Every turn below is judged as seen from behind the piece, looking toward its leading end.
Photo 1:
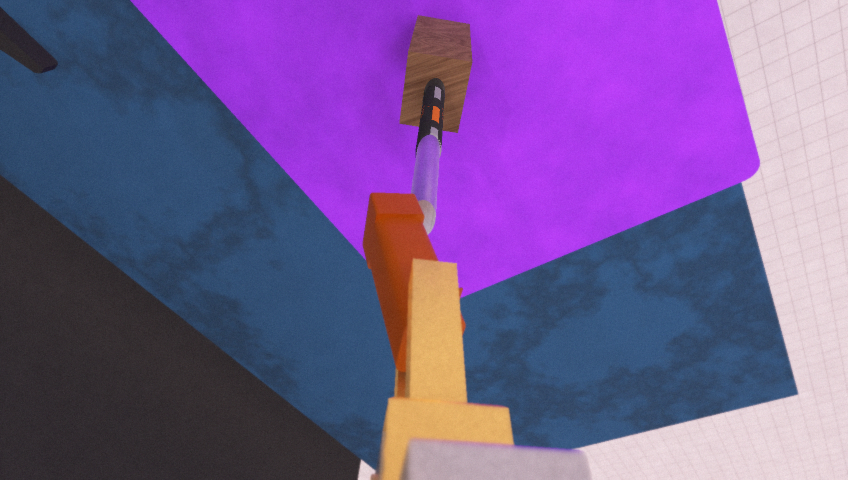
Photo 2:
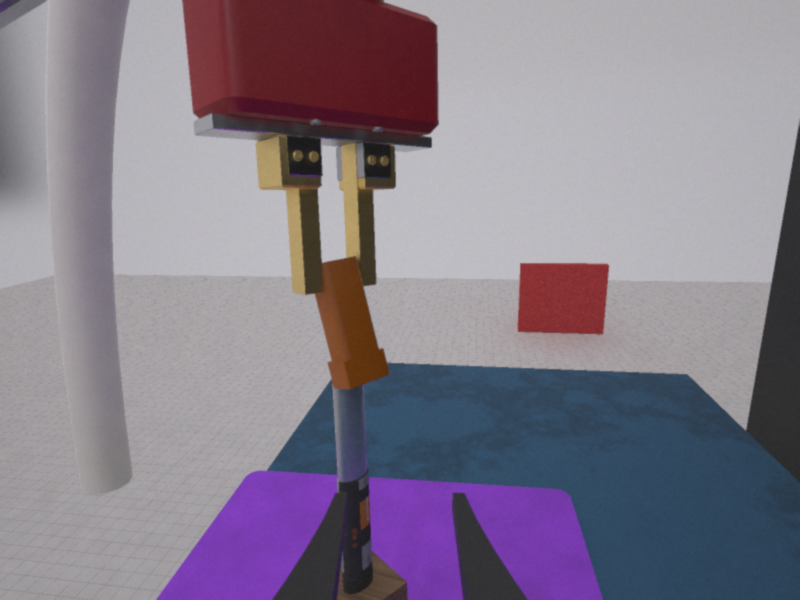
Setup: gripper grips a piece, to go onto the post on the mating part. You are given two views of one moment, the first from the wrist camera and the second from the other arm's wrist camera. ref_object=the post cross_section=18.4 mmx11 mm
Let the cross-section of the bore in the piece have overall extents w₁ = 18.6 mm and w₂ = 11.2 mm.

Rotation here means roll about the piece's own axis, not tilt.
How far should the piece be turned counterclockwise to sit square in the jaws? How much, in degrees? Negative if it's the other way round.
4

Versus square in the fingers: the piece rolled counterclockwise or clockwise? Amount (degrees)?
4° clockwise
